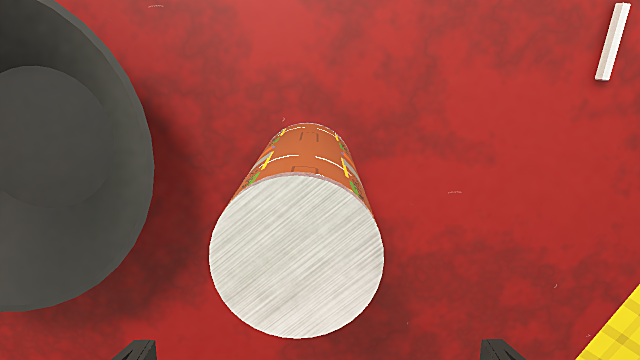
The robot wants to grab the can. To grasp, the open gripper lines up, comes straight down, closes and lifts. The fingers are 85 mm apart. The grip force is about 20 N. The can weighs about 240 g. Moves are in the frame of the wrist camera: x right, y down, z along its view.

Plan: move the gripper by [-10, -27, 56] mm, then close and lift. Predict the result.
It's held firmly, and lifts cleanly.
